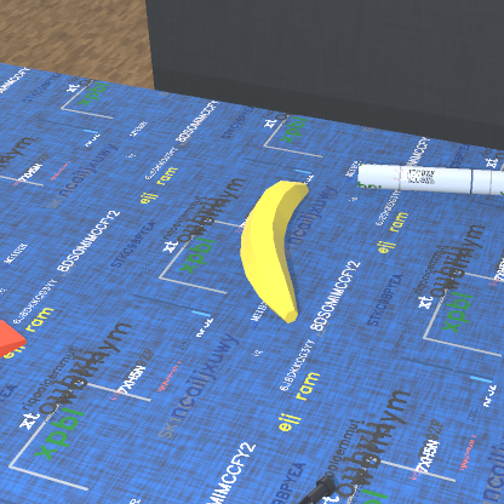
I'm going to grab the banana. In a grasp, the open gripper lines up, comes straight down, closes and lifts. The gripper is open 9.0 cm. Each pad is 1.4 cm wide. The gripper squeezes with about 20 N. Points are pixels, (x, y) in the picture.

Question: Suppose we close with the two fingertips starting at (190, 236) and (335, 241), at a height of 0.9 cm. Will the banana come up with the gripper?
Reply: Yes
